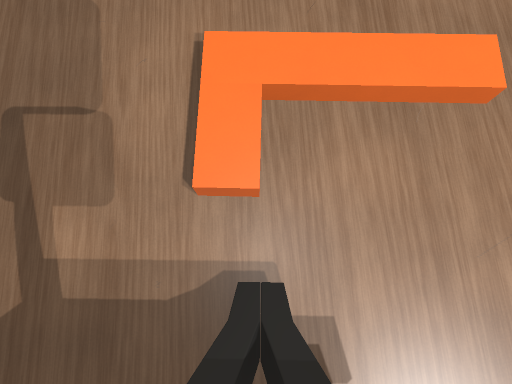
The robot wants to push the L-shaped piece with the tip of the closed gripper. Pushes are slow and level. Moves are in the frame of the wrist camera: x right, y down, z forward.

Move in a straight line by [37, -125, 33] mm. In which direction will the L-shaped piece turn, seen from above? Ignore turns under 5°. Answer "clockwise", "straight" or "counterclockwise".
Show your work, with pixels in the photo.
The push goes from [260, 302] to [336, 23].
In the photo, it goes mostly up.
The center of mass is at [317, 85].
The push's line passes through the center of mass.
Pushing up, through the center of mass, slides it with almost no turn.
Answer: straight
